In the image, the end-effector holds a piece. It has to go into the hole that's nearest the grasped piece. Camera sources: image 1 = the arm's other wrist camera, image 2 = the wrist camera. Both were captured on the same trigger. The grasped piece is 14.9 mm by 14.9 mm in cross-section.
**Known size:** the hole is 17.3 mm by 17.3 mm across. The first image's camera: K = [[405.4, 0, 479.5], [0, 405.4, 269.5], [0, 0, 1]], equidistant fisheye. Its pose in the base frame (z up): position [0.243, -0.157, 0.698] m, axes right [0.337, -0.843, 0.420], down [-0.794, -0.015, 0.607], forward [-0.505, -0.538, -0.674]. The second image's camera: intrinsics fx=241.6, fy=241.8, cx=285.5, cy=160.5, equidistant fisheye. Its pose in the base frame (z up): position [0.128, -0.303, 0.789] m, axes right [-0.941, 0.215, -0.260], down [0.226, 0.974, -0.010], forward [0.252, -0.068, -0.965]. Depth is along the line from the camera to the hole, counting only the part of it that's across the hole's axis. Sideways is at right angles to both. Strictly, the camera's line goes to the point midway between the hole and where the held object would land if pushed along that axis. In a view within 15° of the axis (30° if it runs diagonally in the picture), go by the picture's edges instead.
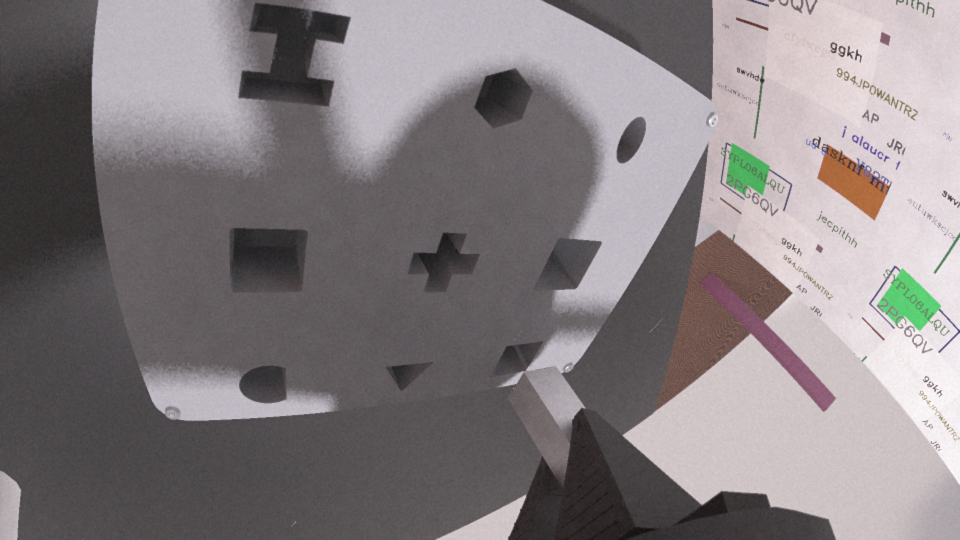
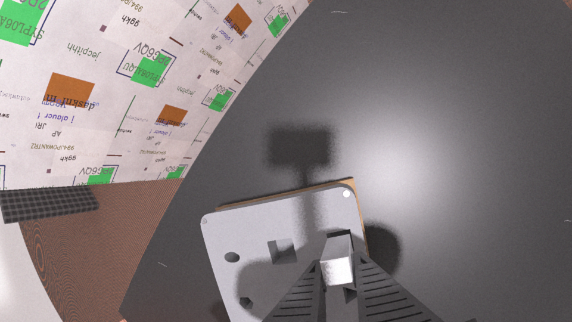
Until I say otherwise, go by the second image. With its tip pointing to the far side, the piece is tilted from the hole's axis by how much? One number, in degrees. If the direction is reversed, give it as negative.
0
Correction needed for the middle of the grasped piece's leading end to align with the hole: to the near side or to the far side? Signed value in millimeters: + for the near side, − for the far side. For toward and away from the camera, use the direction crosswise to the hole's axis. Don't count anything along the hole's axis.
-1
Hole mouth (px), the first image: (516, 359)
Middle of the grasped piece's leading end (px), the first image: (531, 381)
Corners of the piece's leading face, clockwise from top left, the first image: (523, 371), (553, 366), (537, 389), (509, 395)
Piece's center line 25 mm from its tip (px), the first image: (566, 435)
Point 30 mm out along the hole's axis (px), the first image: (557, 422)
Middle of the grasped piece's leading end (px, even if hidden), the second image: (340, 246)
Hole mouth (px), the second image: (340, 242)
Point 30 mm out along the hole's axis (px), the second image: (338, 258)
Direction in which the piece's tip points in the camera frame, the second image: [0.26, 0.01, 0.97]
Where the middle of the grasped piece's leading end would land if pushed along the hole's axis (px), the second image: (341, 241)
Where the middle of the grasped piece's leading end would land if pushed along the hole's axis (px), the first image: (517, 360)
